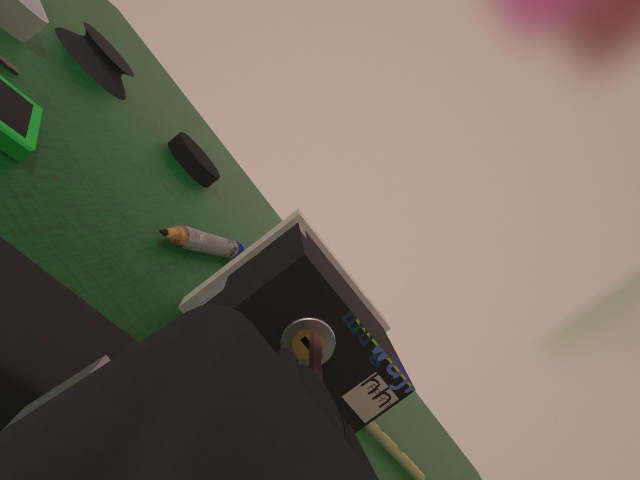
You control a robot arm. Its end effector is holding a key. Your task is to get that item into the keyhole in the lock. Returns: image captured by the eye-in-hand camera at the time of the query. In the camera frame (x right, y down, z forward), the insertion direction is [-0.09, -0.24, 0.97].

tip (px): (316, 336)
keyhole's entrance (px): (308, 344)
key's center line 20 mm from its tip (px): (316, 368)
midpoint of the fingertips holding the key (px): (316, 393)
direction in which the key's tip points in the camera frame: [-0.01, -0.30, 0.95]
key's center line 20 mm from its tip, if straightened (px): (321, 365)
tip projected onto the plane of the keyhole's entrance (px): (316, 333)
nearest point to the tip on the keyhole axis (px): (308, 347)
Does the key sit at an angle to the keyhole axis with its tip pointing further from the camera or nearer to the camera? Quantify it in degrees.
nearer, 3°
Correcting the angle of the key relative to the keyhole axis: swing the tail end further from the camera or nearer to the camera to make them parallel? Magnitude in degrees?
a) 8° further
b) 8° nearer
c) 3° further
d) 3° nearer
d
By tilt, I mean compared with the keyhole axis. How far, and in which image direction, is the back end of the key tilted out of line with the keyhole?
5° to the left
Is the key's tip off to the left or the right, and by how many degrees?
The right, 5°
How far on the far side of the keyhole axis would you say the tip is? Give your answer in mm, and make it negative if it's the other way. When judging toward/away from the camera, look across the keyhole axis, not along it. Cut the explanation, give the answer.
-4
